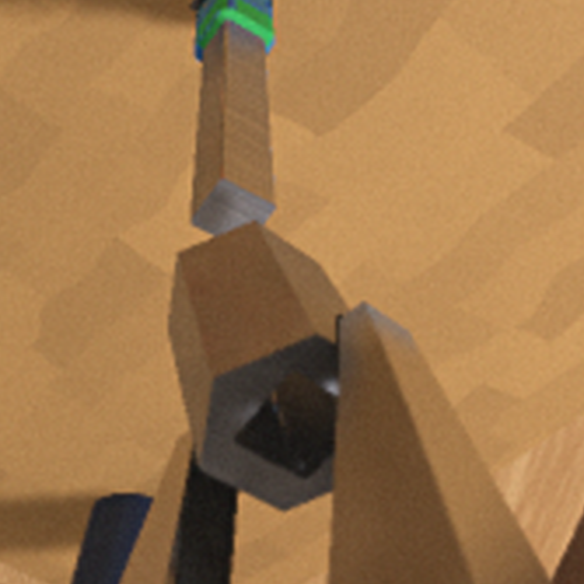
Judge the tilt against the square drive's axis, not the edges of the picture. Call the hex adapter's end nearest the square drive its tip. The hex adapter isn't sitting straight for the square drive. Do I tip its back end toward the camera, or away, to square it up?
Away

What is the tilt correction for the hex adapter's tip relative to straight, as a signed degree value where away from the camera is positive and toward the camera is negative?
-14°

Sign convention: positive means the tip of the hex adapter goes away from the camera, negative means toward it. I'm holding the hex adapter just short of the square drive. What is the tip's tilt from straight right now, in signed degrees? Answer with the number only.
14

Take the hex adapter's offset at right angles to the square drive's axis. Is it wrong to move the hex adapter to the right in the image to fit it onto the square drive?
Yes

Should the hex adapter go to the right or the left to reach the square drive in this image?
The left

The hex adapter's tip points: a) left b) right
a

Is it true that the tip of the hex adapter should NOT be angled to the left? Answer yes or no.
yes

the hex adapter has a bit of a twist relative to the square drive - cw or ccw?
cw

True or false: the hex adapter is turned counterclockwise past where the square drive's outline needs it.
False

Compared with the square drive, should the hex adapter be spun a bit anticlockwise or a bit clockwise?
anticlockwise
